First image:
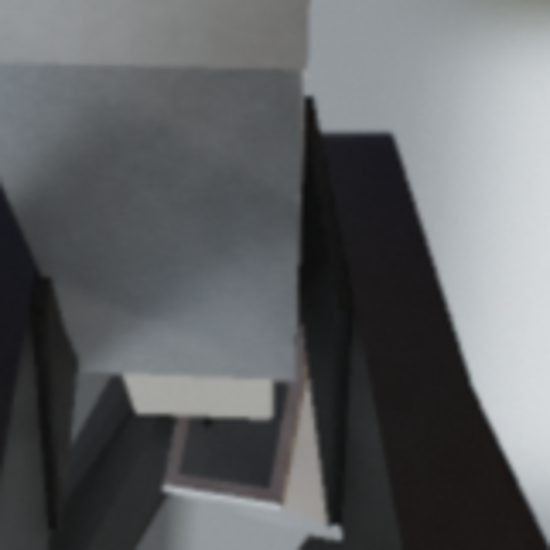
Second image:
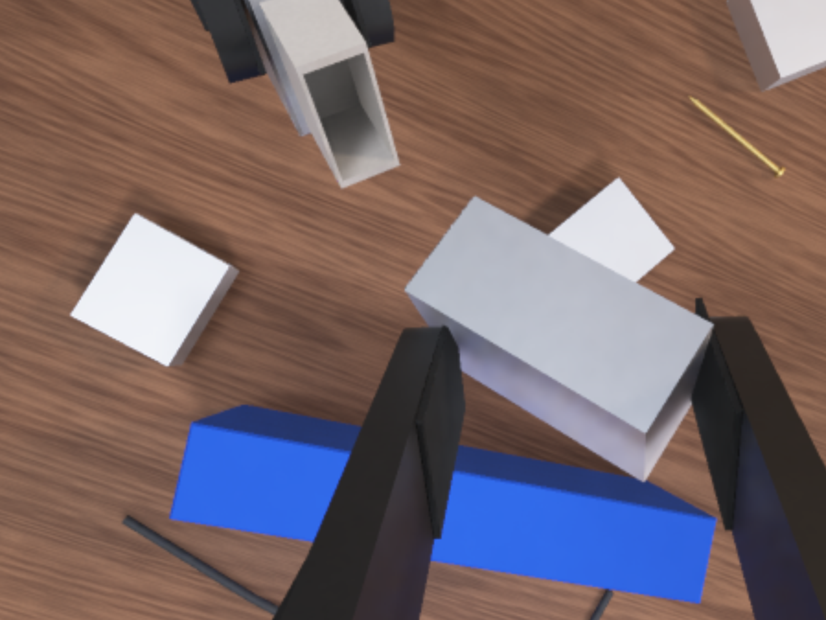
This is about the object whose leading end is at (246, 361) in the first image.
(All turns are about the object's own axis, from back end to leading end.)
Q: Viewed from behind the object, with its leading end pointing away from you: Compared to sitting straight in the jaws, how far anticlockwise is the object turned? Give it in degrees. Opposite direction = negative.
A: 6
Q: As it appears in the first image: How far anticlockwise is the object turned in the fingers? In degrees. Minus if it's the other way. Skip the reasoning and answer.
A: -6
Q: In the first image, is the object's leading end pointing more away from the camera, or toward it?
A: toward
